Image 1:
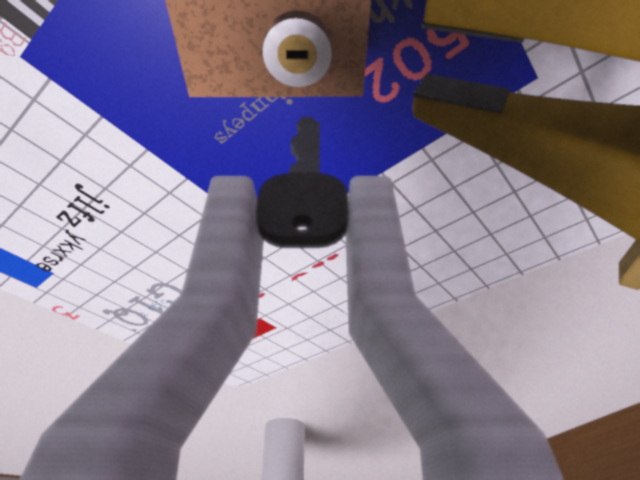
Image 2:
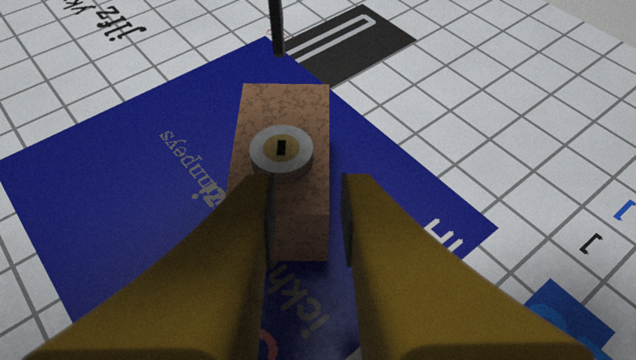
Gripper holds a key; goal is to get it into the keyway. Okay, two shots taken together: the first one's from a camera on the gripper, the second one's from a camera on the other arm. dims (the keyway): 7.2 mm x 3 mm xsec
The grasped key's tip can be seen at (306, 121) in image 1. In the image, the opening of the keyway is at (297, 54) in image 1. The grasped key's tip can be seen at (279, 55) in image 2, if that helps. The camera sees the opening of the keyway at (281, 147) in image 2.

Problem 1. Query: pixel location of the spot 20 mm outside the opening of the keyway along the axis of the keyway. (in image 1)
(294, 85)
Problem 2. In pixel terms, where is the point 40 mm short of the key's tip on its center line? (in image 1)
(301, 239)
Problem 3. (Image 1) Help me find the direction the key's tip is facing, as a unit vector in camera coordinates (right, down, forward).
[0.00, -0.75, 0.66]
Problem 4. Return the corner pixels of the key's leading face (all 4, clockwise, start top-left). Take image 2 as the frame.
(275, 52), (285, 52), (284, 57), (274, 57)
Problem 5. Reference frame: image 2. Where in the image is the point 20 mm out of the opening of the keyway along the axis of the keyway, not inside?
(277, 105)
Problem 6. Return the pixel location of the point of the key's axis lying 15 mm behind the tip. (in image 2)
(275, 5)
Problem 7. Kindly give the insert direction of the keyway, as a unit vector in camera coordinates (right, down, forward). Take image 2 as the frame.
[0.00, 0.61, 0.80]
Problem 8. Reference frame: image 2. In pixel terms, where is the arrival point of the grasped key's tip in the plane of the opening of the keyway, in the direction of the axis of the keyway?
(287, 156)
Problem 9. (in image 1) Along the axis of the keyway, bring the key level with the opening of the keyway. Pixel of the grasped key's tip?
(309, 47)
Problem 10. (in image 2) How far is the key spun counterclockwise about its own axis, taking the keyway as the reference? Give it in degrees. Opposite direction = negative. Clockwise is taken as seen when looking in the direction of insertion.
0.0
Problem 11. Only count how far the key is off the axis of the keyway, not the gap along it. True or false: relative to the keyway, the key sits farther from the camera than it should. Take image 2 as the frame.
False
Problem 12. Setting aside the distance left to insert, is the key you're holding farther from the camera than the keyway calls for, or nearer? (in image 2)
Nearer
